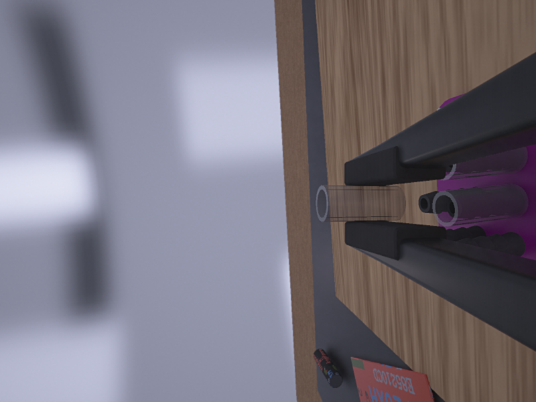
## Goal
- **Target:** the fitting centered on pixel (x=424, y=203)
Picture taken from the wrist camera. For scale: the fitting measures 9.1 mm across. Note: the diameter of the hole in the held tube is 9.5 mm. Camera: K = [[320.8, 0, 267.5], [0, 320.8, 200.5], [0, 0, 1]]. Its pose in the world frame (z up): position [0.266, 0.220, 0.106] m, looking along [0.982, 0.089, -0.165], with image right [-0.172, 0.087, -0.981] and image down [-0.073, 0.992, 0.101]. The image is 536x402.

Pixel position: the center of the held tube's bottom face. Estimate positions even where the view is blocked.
(396, 203)
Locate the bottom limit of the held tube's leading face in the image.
(396, 220)
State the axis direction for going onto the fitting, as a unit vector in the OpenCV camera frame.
[0.98, -0.10, 0.16]
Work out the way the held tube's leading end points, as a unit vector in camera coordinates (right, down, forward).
[0.99, 0.00, 0.17]
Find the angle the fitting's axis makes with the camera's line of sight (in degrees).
54.8°
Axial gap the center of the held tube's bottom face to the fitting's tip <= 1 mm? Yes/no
no
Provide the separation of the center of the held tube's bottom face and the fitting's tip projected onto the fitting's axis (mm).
18.2 mm
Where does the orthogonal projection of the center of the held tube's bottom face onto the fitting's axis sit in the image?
(380, 208)
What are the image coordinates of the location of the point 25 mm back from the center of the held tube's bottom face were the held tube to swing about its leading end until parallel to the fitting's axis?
(327, 210)
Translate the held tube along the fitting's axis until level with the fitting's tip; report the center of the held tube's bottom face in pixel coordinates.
(443, 197)
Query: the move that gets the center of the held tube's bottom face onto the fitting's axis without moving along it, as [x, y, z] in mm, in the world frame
[10.7, 3.0, 0.0]
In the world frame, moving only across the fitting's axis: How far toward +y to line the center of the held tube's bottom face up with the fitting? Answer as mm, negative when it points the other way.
+3.0
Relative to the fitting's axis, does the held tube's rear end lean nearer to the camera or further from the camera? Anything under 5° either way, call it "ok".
ok
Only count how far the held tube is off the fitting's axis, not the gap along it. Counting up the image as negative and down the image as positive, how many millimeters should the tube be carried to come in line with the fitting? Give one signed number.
+1.4 mm
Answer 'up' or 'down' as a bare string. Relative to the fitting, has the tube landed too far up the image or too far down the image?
up
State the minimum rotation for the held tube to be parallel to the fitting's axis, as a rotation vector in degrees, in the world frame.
[-6, 0, 0]
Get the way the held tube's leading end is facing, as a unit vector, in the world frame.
[-0.01, 0.10, -1.00]
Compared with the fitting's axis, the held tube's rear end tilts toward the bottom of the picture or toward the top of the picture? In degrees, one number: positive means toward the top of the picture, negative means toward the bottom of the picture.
+5.5
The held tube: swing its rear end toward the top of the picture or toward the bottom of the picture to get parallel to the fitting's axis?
down
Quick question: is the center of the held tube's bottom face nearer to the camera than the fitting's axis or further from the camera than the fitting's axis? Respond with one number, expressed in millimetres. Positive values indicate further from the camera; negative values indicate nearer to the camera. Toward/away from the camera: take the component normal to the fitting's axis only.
-11.0
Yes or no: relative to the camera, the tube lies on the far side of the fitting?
No
